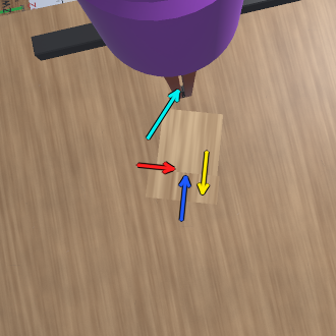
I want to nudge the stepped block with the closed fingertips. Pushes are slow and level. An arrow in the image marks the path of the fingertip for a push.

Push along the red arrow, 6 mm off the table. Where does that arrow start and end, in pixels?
From [138, 165] to [172, 168]

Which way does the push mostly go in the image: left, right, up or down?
right

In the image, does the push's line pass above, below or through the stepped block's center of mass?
Through it

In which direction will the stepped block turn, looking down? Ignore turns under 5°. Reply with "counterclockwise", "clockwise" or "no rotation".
no rotation
